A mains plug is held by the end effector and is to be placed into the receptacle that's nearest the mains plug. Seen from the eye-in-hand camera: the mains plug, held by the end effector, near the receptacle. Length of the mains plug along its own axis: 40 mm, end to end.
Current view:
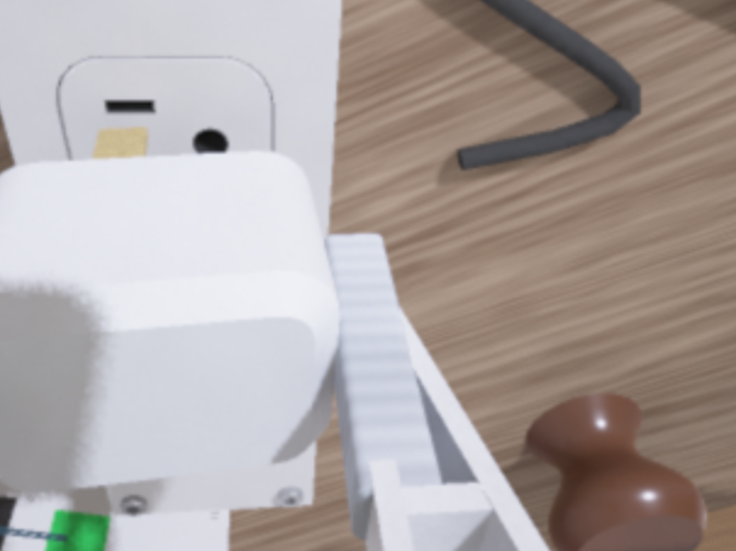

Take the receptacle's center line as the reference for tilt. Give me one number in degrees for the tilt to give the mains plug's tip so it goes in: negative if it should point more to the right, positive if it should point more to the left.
-4°
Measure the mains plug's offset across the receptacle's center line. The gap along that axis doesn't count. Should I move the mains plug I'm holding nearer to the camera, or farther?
I should move it nearer.
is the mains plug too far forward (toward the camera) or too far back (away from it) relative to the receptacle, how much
too far back, 1 mm
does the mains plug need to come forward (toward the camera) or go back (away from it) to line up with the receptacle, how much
forward, 1 mm
